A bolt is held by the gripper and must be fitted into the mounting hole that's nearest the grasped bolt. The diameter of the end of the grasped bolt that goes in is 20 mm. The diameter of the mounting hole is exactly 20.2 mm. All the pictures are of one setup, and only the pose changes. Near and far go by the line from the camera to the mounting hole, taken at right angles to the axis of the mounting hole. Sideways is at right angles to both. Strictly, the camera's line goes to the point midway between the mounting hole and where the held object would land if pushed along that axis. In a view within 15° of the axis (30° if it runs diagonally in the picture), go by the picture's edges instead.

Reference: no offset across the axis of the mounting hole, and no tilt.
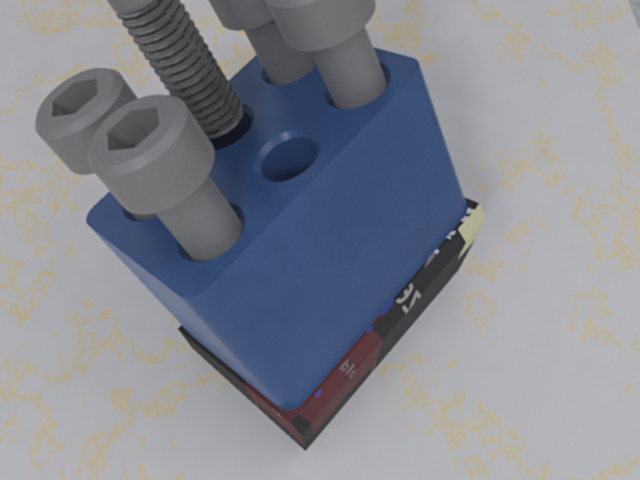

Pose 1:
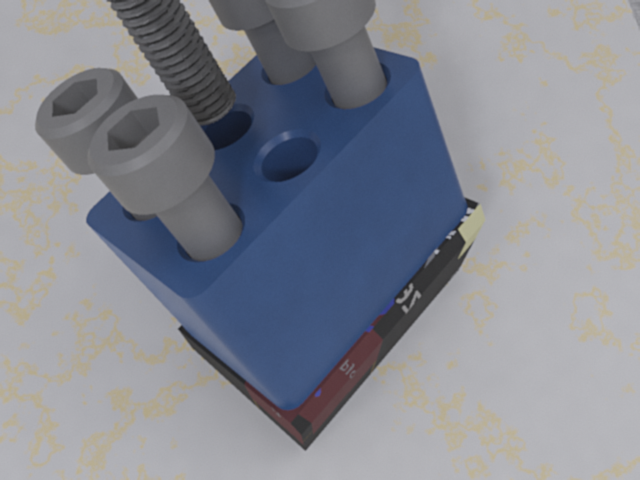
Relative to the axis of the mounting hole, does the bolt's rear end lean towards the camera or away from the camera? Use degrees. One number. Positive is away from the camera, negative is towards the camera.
0

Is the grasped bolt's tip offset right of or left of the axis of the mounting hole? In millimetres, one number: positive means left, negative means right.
0.0

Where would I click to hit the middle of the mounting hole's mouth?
(224, 126)

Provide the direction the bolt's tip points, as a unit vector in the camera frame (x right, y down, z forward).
[0.36, 0.61, 0.71]

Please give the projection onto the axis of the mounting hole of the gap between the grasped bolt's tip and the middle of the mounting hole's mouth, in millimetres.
9.4
